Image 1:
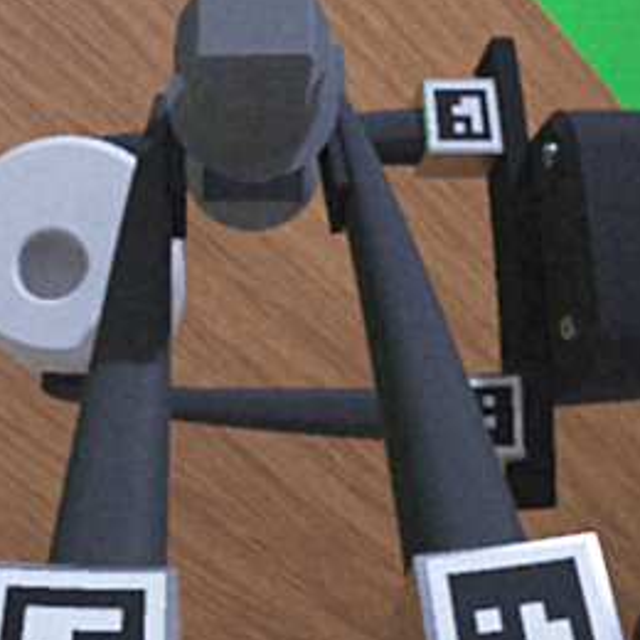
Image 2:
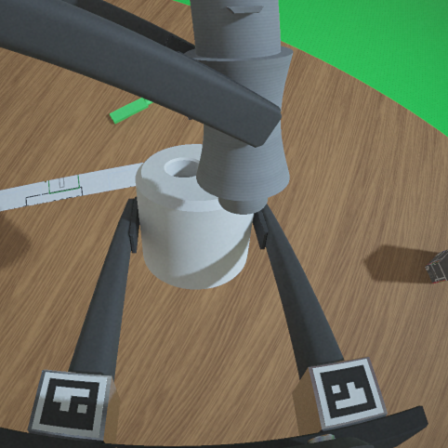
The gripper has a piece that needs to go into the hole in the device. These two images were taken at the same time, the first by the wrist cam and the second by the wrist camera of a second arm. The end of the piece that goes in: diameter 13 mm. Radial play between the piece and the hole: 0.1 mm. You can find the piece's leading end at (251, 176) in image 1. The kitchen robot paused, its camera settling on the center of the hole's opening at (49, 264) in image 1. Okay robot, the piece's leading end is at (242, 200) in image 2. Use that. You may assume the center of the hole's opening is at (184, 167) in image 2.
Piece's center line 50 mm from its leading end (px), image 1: (253, 63)
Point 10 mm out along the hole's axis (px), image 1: (40, 250)
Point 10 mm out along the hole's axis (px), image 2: (183, 142)
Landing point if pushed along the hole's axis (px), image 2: (239, 231)
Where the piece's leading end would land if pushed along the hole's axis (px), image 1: (249, 195)

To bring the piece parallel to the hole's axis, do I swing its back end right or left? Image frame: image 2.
Right

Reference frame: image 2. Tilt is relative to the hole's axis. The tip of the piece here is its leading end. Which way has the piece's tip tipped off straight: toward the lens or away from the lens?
Toward the lens, by 1.7°.

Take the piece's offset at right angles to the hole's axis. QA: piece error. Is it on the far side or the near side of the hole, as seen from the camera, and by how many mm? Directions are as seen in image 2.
Near side, 34.7 mm

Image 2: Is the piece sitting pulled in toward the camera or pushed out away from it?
Pulled in toward the camera, 34.7 mm.

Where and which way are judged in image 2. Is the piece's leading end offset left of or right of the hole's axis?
Right

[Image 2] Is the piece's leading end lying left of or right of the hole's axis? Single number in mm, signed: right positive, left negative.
18.2

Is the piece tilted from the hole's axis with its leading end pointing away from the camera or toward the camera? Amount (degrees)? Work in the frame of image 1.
Away, 3.6°

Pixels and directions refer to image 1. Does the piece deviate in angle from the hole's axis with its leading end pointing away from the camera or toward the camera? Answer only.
Away
